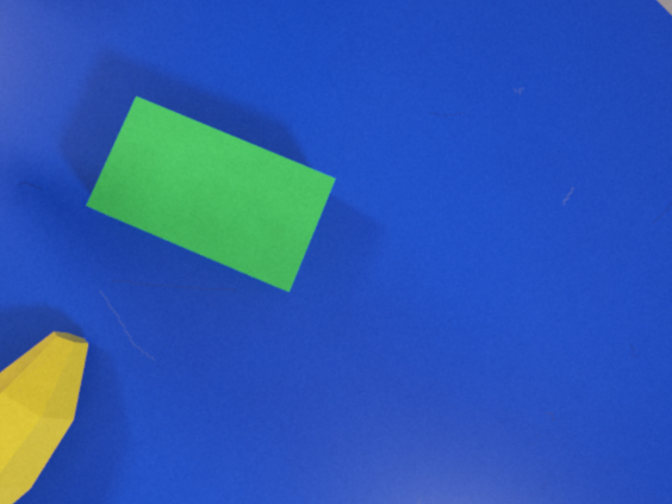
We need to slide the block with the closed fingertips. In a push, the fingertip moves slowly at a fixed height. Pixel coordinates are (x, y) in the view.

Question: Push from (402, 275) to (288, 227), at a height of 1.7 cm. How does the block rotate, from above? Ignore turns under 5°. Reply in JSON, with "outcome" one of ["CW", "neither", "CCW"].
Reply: {"outcome": "neither"}
